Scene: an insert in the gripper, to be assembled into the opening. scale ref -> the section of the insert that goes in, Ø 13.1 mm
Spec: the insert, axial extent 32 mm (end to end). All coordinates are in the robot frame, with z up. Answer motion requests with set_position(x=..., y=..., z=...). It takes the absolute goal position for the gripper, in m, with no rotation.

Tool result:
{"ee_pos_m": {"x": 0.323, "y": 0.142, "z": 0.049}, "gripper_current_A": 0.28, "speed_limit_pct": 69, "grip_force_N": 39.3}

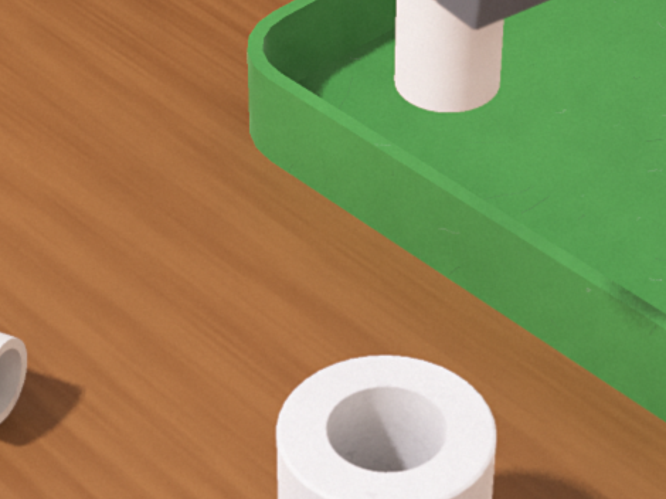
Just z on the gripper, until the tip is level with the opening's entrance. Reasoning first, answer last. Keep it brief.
Now at {"x": 0.323, "y": 0.142, "z": 0.049}
Move by {"x": 0.000, "y": 0.000, "z": -0.033}
x: 0.323 + 0.000 = 0.323
y: 0.142 + 0.000 = 0.142
z: 0.049 - 0.033 = 0.016
Answer: set_position(x=0.323, y=0.142, z=0.016)
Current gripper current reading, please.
0.28 A
